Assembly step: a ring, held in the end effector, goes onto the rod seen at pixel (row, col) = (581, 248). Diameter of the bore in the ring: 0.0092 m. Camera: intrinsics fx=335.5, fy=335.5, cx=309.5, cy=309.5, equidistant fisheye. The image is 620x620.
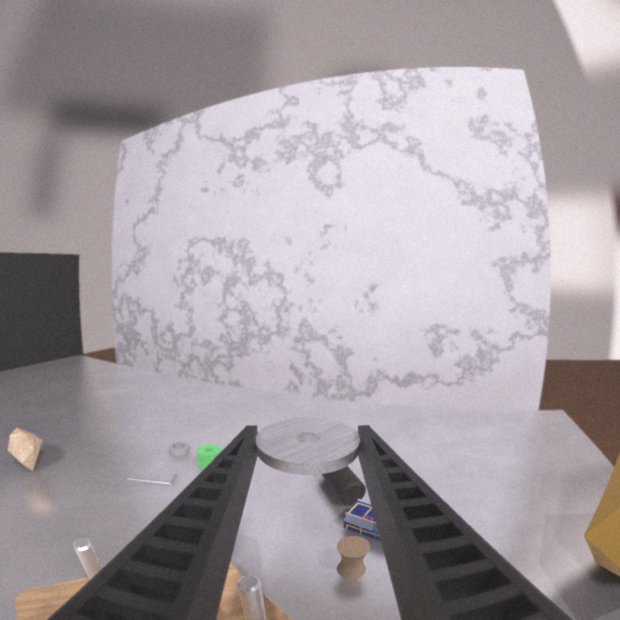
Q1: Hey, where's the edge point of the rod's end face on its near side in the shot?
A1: (248, 588)
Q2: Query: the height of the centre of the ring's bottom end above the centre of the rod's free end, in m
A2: 0.040
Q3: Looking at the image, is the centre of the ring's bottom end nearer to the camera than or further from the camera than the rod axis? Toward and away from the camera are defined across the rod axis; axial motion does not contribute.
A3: Further
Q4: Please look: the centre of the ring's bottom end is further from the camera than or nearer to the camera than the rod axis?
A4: Further
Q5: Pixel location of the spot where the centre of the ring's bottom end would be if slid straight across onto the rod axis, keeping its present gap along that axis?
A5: (236, 497)
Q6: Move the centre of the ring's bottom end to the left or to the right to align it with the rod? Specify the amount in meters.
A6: 0.024 m left
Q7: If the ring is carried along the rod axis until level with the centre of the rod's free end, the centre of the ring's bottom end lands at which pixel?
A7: (308, 527)
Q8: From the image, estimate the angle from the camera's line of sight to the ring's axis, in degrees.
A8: 62
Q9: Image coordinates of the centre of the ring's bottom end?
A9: (307, 448)
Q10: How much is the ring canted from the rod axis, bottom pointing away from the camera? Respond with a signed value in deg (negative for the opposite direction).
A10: 0
